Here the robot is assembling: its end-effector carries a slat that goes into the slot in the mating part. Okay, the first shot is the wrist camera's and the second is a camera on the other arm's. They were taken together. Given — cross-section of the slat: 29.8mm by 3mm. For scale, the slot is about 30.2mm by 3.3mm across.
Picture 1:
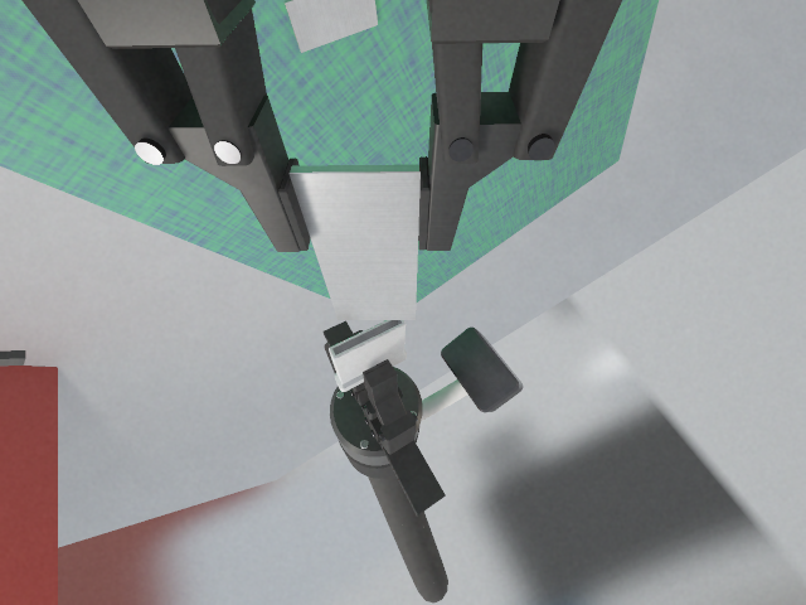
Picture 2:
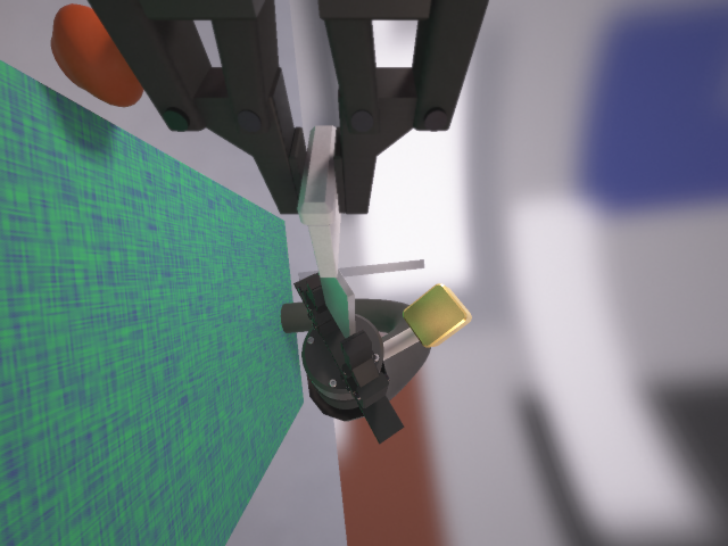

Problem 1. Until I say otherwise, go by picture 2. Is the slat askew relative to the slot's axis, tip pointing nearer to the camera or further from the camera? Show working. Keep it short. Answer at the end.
Tip at (332, 265)
50 mm back along its center line: (338, 315)
If it were straight, that would be at (340, 318)
The difference has a component of 3.6 px further from the camera
At about 1.74 px/mm, that's 3.6 / 1.74 = 2.1 mm
Its back end leans asin(2.1 / 50) = 2° that way, so its tip points nearer to the camera
Answer: Nearer
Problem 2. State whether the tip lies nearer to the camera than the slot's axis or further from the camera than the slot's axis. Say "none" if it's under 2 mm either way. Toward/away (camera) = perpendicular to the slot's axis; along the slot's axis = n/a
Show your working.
Picture 2: tip at (332, 265), slot at (331, 240)
Picture 1: tip at (376, 317), slot at (368, 335)
Let g be the gap along the axis, d the offset away from picture 2's camera, and s the offset to the right in picture 2
s ≈ -1.2 mm
In picture 2 it looks 9.6 mm out along the axis: 0.63 g - 0.78 d - 0.01 s = 9.6
In picture 1 it looks 4.1 mm across the axis (right is positive): -0.98 d + 0.19 s = 4.1
Solving: g = 9.8 mm, d = -4.4 mm
Answer: Nearer
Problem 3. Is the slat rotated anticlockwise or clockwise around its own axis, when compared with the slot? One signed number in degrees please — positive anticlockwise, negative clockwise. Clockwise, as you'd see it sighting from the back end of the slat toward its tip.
-31
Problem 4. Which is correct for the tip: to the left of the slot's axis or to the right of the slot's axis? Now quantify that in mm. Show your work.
Tip at (332, 265), slot at (331, 240)
Gap along the axis ≈ 9.8 mm
Pushed straight in, it lands at (329, 250)
Its miss has a component of 3.4 px to the left
Scale that way ≈ 2.78 px/mm
Offset = 3.4 / 2.78 = 1.2 mm
Answer: Left, 1.2 mm
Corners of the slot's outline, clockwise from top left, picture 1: (332, 348), (398, 316), (402, 322), (335, 355)
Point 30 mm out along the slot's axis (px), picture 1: (363, 291)
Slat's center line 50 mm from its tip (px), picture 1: (361, 215)
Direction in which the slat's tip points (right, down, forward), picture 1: [0.01, 0.57, 0.82]
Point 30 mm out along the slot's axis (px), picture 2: (337, 282)
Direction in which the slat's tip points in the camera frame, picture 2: [0.02, -0.50, -0.86]
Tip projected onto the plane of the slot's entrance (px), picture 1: (377, 329)
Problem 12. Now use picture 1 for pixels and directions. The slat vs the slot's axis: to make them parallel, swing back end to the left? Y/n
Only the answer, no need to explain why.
No
